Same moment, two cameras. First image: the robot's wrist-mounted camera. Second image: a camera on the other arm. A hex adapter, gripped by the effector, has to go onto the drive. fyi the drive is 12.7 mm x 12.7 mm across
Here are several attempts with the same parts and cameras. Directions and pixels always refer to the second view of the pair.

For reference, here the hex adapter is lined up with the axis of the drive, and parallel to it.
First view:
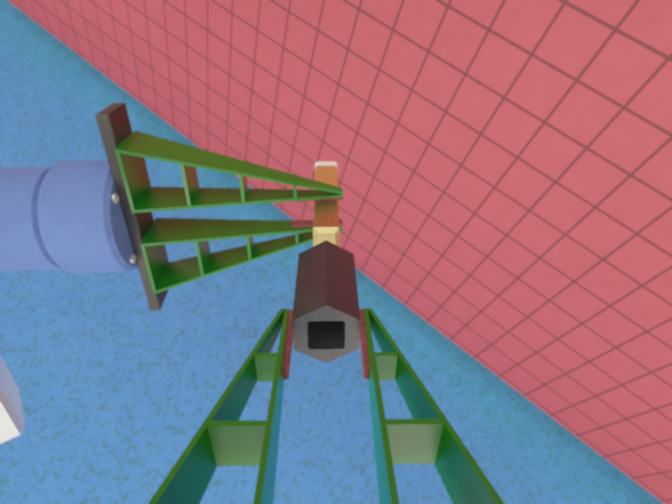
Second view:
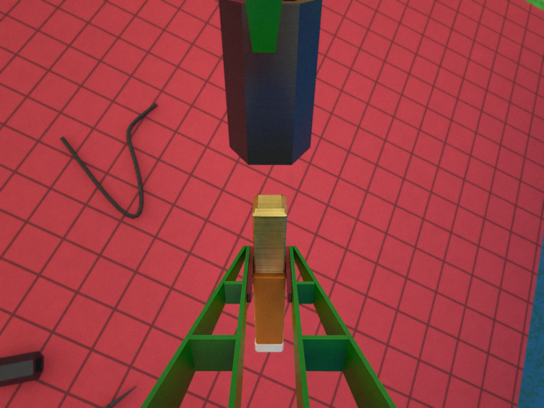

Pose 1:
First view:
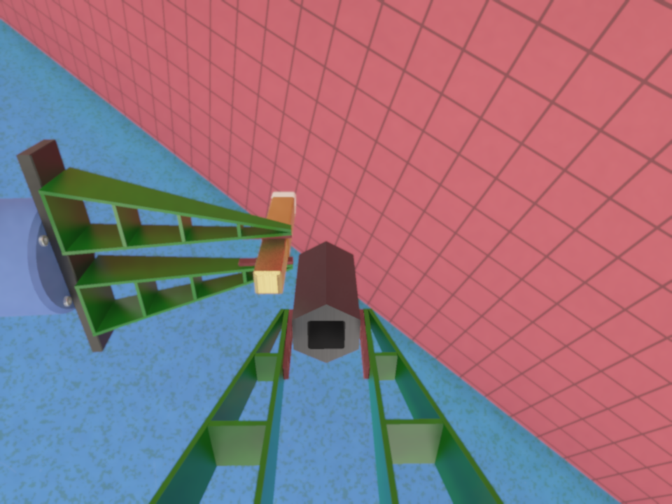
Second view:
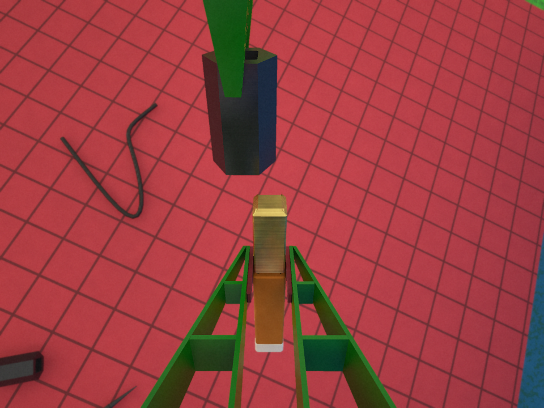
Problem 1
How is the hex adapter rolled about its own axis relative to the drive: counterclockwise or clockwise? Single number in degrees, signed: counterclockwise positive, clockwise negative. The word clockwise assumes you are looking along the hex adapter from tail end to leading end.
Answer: 0
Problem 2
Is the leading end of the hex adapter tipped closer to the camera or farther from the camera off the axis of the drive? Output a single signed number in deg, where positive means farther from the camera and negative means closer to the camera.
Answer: 0
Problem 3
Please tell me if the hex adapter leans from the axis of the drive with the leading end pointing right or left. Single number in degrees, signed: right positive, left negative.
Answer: 0
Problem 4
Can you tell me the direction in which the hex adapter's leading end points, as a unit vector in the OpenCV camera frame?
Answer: [-0.01, 0.80, 0.59]

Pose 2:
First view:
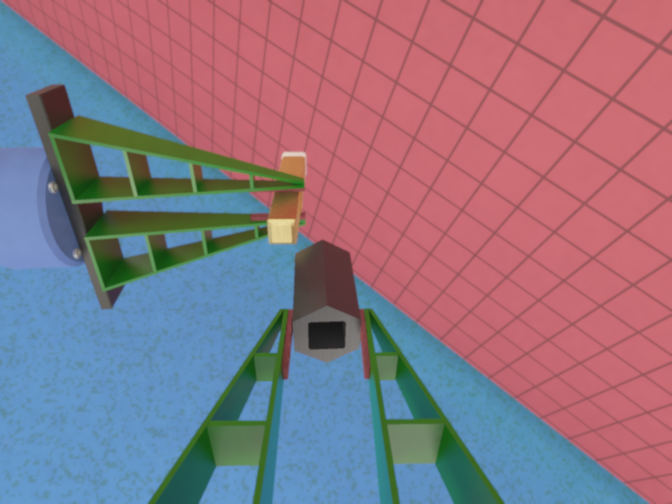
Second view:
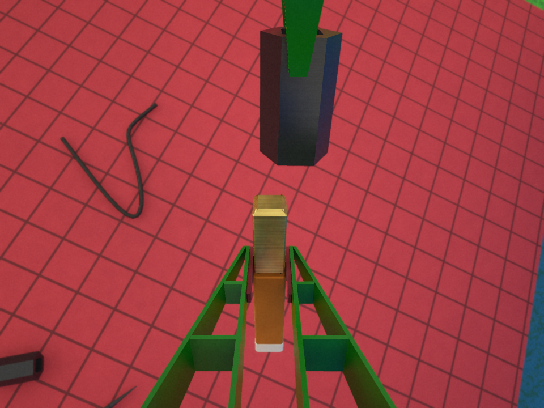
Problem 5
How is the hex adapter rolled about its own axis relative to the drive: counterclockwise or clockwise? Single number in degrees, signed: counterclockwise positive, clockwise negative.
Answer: 0
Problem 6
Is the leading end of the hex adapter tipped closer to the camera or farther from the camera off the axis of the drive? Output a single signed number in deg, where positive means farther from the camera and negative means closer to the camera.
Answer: -2
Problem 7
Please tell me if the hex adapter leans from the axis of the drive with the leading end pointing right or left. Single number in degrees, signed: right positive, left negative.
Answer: -1
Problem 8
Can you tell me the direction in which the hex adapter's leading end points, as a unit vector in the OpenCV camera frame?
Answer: [-0.02, 0.83, 0.56]

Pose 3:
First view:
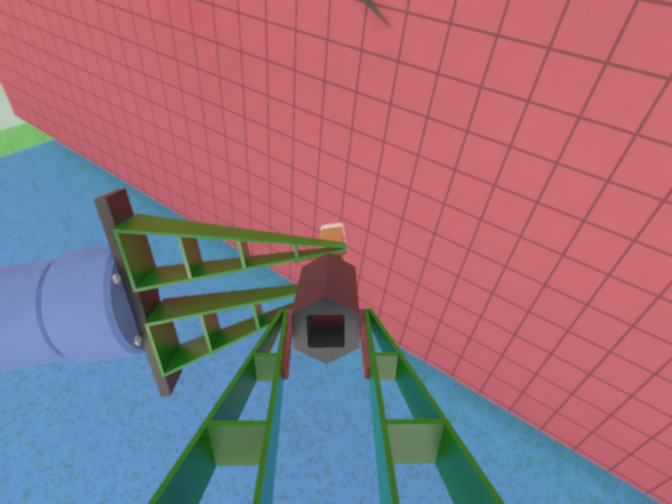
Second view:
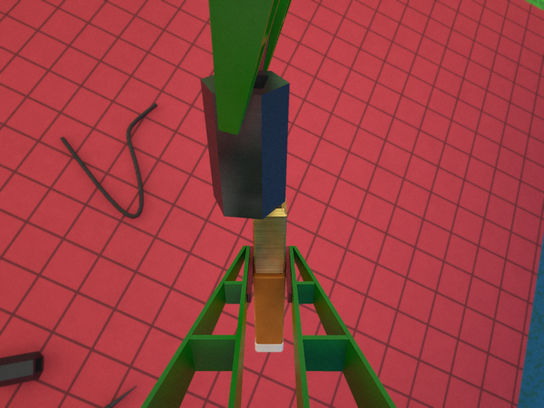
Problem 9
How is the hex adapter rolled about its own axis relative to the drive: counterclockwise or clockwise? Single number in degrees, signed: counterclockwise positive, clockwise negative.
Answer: -7
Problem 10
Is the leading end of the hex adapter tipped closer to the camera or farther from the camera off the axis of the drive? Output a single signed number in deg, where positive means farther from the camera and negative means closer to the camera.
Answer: 0
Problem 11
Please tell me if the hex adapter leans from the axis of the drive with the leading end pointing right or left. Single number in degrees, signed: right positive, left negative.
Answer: 0
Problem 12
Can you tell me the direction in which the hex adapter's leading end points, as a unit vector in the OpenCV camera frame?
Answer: [-0.01, 0.80, 0.59]
